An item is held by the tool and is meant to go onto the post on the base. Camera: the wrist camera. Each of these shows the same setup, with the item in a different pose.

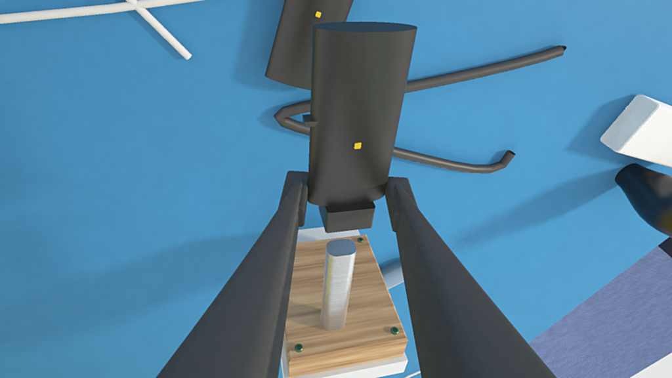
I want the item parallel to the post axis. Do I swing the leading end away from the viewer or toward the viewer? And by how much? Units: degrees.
toward, 0.4°

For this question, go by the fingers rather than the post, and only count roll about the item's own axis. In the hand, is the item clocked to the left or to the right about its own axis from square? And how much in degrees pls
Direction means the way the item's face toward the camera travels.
right, 13.8°

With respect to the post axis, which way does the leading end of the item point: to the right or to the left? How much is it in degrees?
0.0°

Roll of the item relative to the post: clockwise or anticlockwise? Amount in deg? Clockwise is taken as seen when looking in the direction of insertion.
0.0°

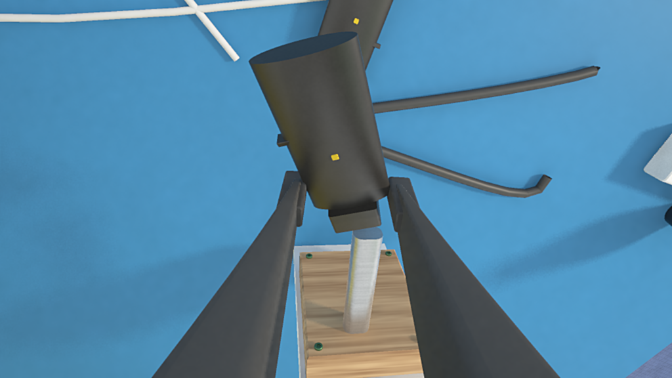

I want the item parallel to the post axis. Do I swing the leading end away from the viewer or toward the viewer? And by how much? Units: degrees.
toward, 20.0°

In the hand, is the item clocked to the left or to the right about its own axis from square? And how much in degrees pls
right, 2.8°

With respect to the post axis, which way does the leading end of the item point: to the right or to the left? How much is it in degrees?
right, 15.1°

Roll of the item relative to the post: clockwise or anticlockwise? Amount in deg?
clockwise, 7.5°

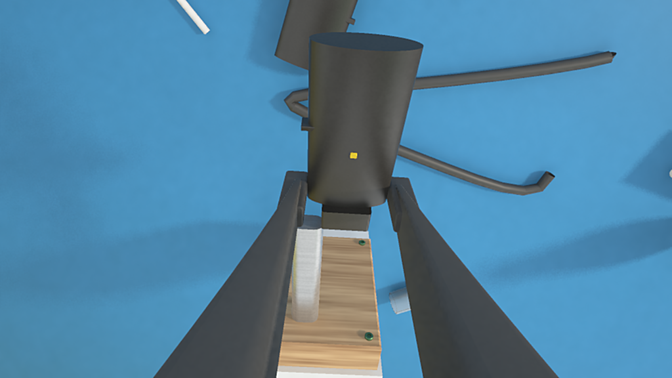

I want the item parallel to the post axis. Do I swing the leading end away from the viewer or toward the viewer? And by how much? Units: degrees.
toward, 13.6°

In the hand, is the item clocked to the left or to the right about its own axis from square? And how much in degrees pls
0.0°

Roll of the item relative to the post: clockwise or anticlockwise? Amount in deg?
0.0°
